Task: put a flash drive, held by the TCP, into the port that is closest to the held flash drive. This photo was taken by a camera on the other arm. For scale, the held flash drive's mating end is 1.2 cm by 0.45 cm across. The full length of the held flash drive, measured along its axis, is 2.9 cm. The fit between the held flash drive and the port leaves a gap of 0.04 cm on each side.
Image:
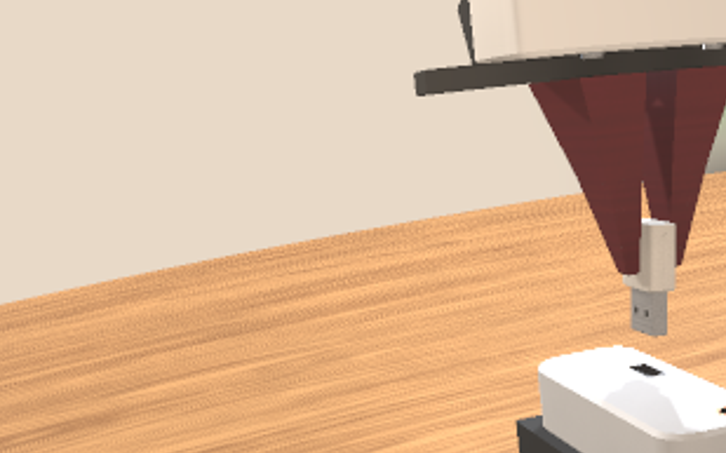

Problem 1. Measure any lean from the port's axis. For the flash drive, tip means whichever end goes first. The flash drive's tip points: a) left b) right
a

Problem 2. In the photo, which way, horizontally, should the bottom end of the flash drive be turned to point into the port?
Right

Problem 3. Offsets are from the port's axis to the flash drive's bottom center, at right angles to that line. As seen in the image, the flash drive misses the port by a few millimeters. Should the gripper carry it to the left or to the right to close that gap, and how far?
To the left, 1.4 mm
